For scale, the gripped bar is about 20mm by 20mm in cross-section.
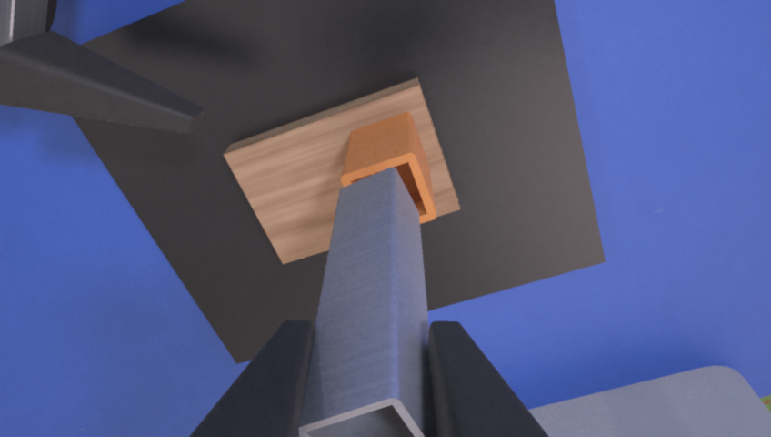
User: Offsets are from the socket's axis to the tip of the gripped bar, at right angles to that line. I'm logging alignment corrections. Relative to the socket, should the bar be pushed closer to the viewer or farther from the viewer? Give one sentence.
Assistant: It should be pushed farther from the viewer.
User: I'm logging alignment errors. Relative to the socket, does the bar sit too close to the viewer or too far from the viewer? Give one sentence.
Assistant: It sits too close to the viewer.
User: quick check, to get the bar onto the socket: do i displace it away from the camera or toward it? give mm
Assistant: away from the camera, 3.3 mm
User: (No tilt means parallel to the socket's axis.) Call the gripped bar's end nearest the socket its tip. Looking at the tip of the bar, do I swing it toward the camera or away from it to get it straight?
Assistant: Away
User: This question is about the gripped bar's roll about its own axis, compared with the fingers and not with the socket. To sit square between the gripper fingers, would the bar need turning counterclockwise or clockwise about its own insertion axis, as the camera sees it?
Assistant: Clockwise
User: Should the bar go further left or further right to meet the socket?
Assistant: right
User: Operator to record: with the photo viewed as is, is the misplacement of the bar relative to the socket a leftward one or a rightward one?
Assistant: Leftward
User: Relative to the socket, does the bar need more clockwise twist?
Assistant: Yes.
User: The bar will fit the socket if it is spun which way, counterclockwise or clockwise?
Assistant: clockwise
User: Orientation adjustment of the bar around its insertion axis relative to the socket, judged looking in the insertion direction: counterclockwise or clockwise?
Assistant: clockwise
